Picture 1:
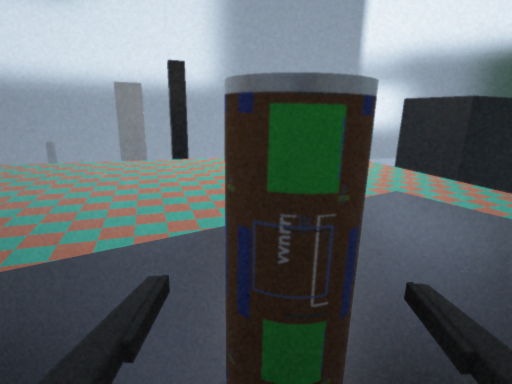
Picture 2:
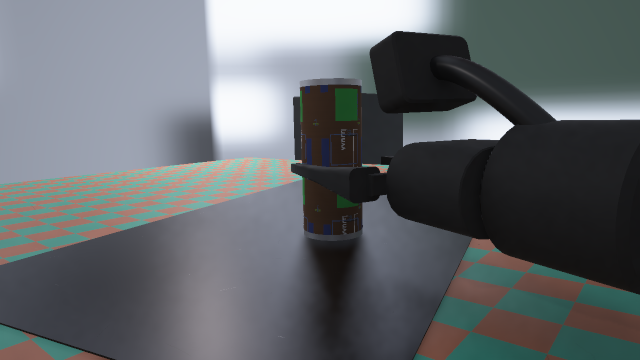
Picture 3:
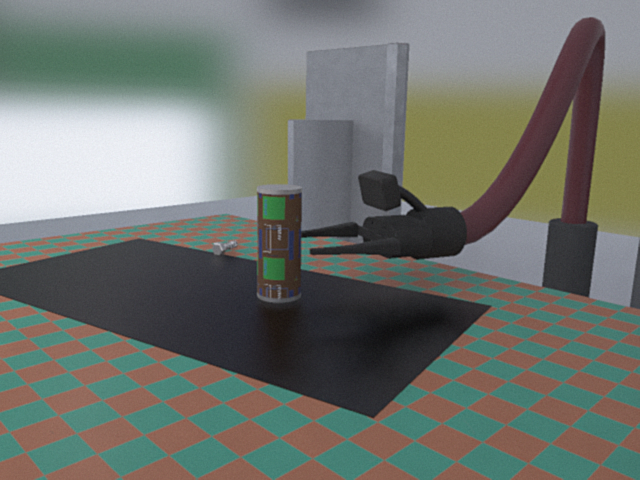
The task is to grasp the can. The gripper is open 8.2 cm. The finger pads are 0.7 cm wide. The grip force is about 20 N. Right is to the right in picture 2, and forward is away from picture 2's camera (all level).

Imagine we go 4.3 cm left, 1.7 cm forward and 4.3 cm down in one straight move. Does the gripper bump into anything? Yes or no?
Yes
